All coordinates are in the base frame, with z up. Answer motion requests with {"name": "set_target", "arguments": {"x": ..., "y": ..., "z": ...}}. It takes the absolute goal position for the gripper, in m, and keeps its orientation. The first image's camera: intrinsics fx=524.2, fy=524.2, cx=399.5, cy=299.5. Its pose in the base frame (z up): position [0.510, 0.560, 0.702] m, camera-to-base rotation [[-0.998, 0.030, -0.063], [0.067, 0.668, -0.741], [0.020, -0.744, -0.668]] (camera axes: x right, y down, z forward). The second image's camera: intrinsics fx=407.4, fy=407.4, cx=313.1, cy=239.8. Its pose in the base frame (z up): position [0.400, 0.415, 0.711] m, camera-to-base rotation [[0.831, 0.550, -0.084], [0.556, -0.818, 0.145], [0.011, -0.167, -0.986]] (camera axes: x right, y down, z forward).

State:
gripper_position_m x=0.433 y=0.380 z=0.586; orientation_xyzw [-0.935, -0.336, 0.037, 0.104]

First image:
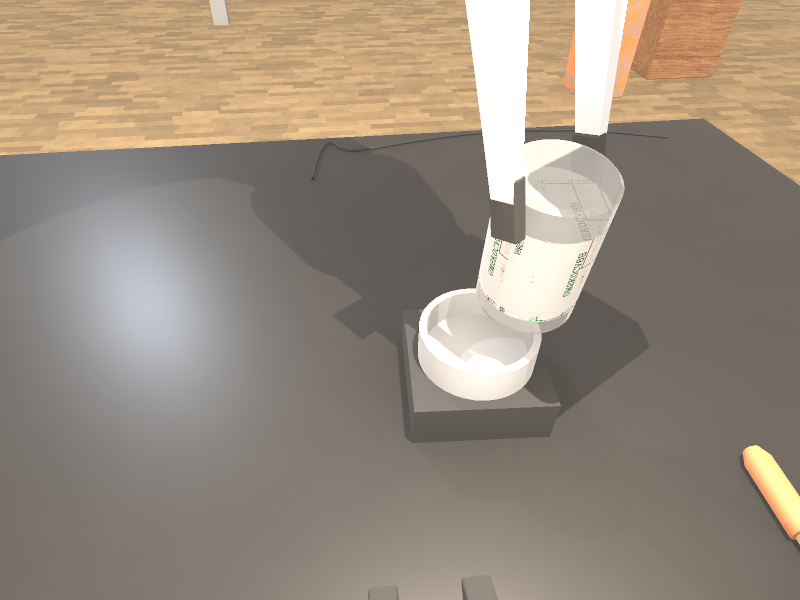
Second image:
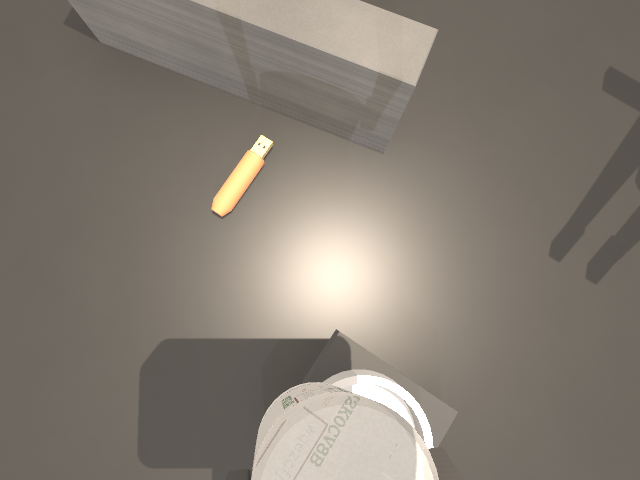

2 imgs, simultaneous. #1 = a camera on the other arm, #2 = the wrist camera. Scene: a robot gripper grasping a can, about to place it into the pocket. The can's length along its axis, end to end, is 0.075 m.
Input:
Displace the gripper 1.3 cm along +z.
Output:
{"name": "set_target", "arguments": {"x": 0.433, "y": 0.380, "z": 0.599}}
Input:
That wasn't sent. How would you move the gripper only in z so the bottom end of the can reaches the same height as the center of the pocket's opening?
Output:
{"name": "set_target", "arguments": {"x": 0.433, "y": 0.380, "z": 0.574}}
